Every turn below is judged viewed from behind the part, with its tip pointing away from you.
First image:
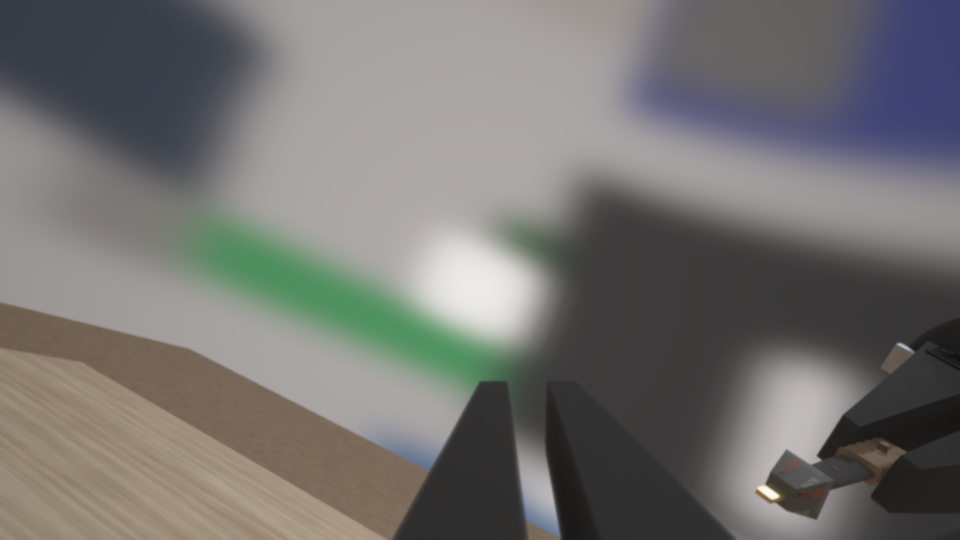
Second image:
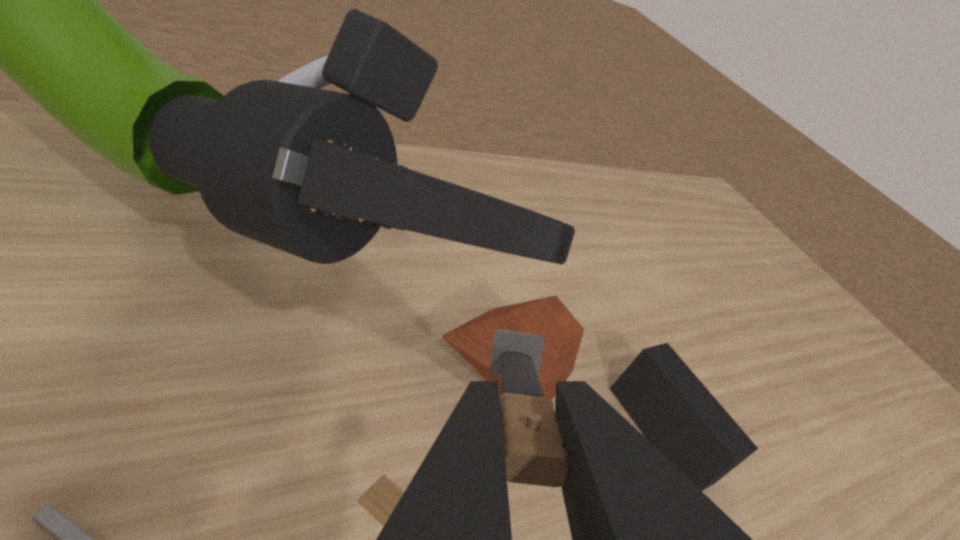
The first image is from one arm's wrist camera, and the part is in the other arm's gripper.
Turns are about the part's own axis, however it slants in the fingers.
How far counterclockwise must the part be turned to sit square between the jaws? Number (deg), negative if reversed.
7
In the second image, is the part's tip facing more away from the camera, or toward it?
away
